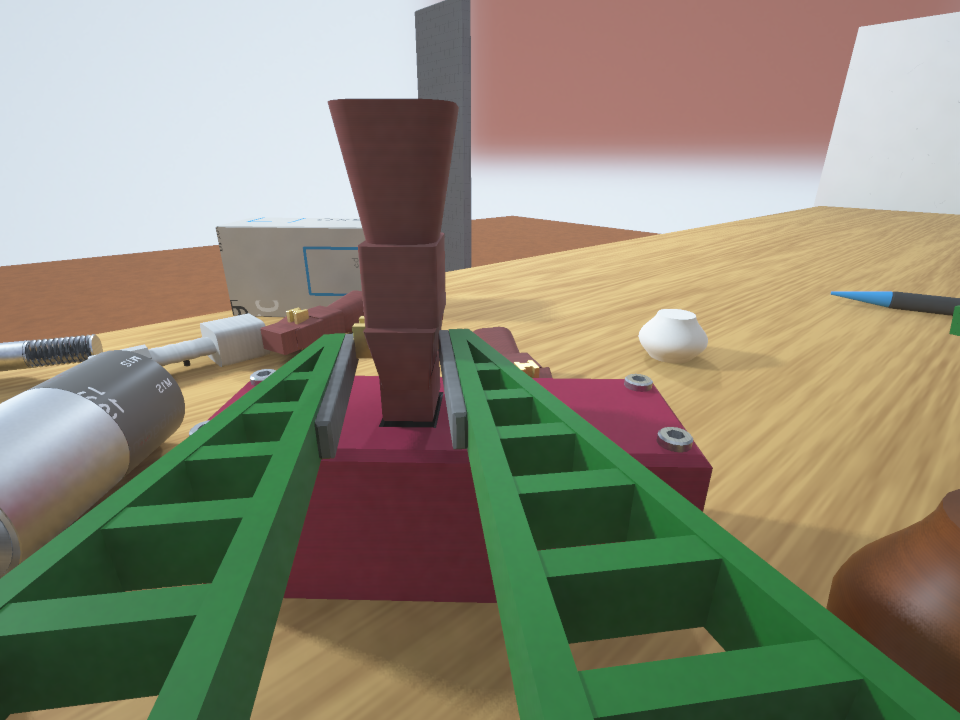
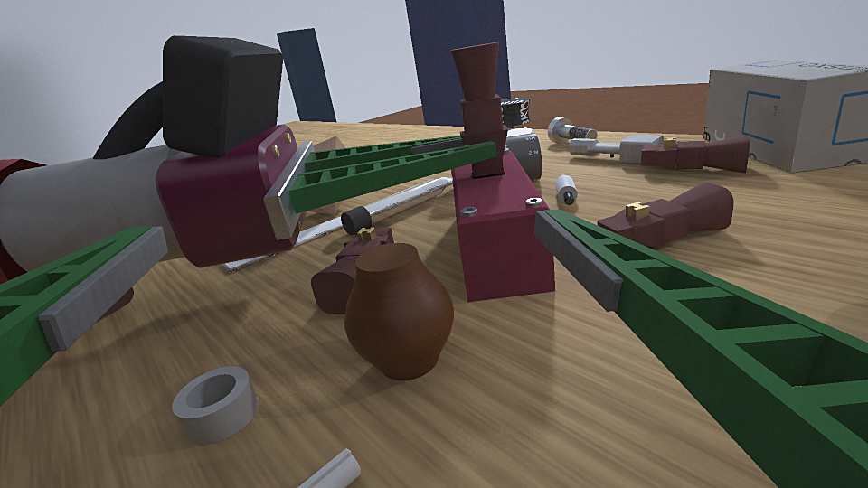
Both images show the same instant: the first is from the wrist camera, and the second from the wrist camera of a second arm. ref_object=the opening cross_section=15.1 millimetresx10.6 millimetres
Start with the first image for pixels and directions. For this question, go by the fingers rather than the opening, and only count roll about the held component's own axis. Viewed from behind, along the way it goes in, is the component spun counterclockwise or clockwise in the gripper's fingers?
clockwise
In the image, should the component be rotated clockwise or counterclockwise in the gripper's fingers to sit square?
counterclockwise
